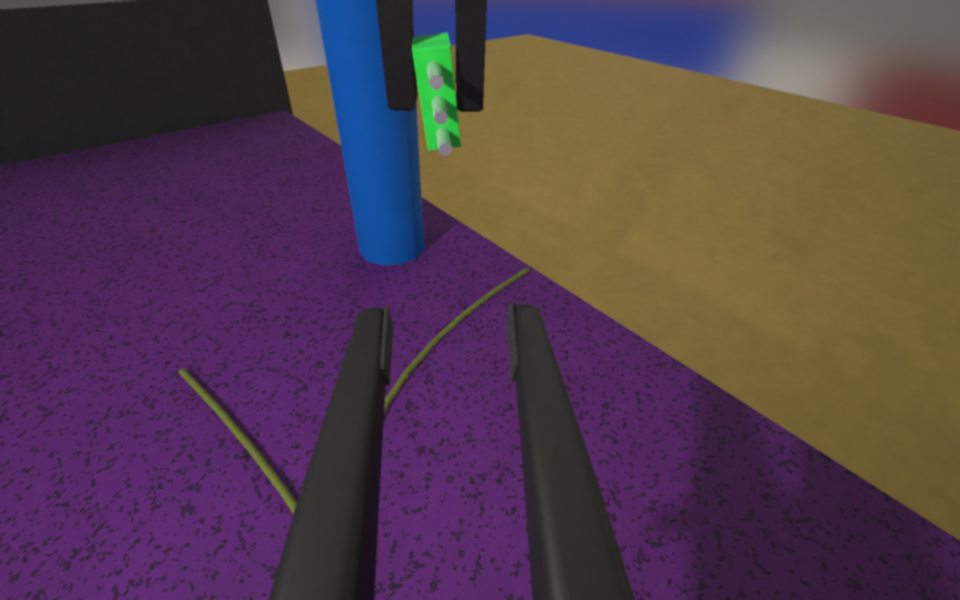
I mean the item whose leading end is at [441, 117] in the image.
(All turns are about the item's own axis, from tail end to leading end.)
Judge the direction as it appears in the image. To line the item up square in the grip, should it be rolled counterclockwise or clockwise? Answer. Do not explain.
clockwise

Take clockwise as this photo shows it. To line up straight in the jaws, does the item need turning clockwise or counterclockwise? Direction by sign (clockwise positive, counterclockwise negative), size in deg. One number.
6
